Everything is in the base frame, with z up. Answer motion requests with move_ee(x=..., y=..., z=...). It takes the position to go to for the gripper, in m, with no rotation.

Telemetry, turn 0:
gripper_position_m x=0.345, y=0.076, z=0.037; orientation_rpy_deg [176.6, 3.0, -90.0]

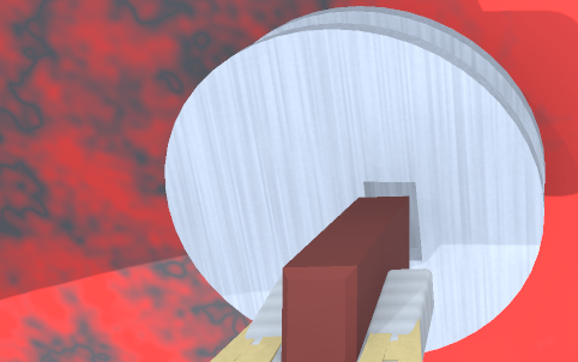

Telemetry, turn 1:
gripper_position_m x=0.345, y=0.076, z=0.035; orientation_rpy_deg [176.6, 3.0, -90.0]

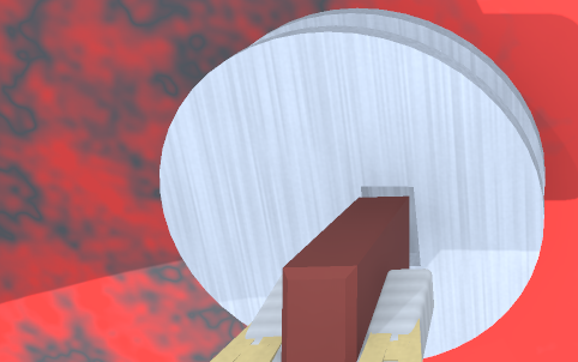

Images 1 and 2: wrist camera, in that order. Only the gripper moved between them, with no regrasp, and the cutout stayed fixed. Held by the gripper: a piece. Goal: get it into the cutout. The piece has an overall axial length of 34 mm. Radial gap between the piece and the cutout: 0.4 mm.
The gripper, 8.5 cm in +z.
move_ee(x=0.345, y=0.076, z=0.120)
